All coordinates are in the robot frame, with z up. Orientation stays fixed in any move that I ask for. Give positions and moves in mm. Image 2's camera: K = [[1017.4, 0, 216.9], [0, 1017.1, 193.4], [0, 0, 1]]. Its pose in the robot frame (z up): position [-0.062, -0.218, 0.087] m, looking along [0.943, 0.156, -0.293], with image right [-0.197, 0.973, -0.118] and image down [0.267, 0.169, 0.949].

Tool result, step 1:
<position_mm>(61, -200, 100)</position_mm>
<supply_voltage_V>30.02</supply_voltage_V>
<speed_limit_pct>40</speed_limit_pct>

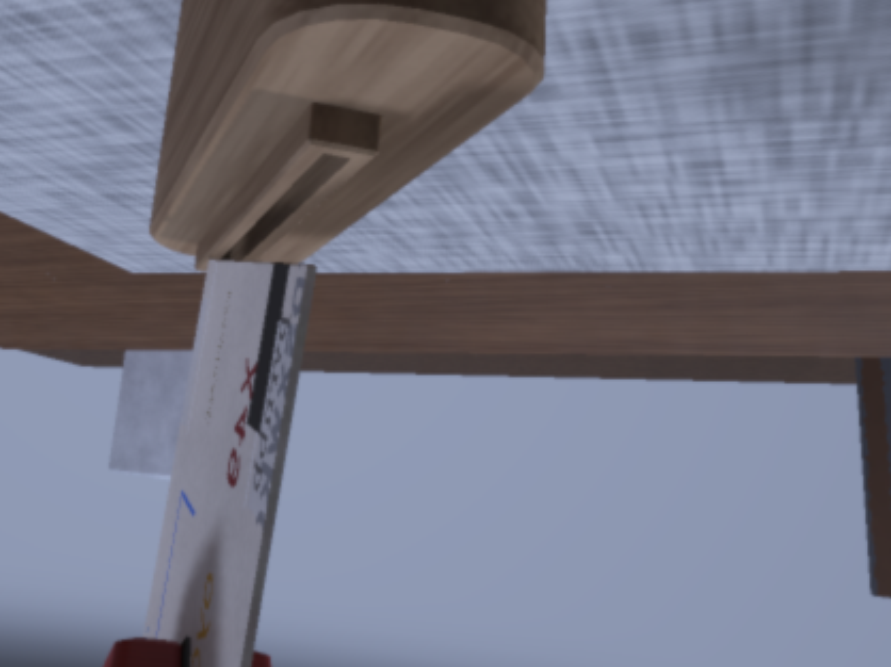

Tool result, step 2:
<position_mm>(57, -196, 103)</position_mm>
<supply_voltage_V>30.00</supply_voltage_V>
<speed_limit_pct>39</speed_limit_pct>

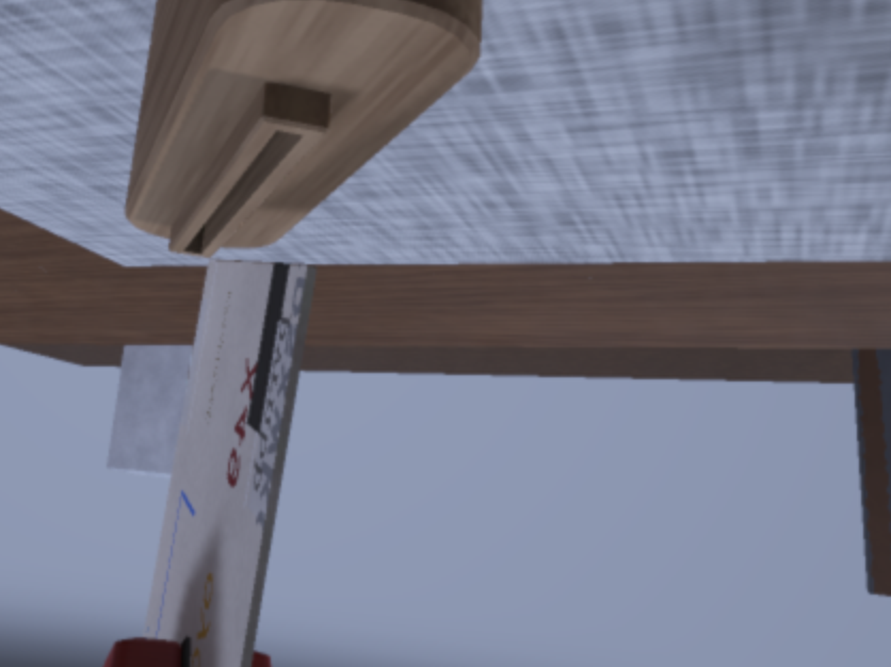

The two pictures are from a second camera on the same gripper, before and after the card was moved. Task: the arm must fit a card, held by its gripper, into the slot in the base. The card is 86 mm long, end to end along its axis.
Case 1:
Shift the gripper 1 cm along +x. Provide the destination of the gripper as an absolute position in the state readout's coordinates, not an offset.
(67, -196, 103)
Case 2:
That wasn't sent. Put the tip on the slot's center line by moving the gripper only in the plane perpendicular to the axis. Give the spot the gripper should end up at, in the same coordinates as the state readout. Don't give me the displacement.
(67, -197, 103)
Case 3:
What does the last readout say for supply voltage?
30.00 V
